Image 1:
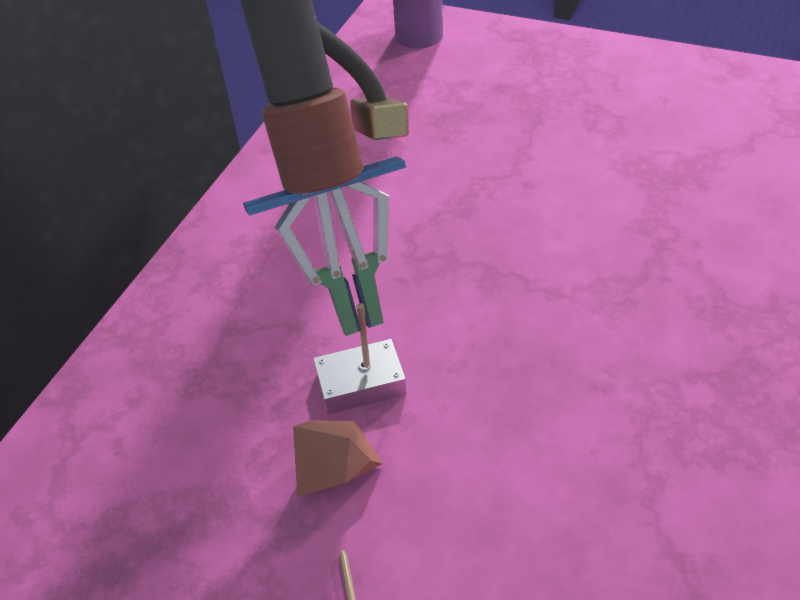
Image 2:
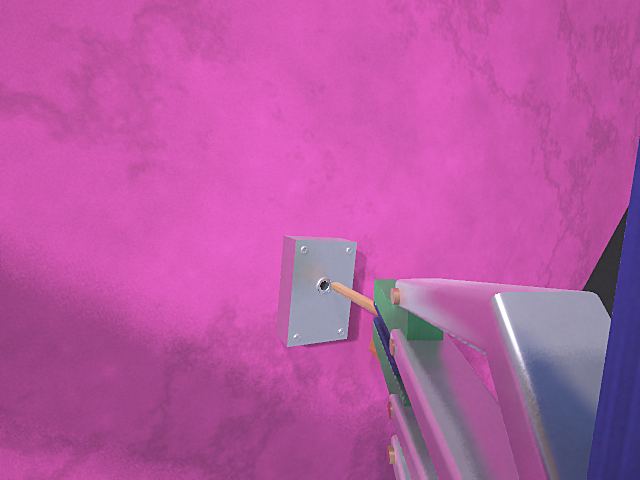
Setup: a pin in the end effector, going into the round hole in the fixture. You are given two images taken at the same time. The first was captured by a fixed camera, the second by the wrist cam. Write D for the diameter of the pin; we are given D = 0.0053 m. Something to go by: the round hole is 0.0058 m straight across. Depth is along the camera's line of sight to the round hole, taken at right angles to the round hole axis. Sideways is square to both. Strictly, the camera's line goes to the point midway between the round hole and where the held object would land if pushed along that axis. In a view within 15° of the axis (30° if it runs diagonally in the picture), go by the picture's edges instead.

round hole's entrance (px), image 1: [364, 364]
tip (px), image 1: [367, 366]
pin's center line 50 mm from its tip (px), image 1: [362, 323]
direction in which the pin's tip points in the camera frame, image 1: [0.04, 0.69, 0.73]
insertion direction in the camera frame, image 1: [0.05, 0.67, 0.74]
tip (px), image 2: [333, 284]
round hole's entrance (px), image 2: [324, 285]
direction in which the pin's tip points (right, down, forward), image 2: [-0.43, -0.12, 0.89]
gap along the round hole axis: 2.3 mm
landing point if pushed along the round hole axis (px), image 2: [331, 283]
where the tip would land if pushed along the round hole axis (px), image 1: [367, 368]
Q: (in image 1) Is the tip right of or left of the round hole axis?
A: right
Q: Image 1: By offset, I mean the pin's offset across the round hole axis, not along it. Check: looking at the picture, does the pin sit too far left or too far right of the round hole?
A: Too far right
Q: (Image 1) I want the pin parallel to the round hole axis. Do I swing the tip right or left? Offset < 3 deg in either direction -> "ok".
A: ok
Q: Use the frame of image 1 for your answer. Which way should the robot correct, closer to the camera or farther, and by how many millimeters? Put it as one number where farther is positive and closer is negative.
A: +4.2 mm
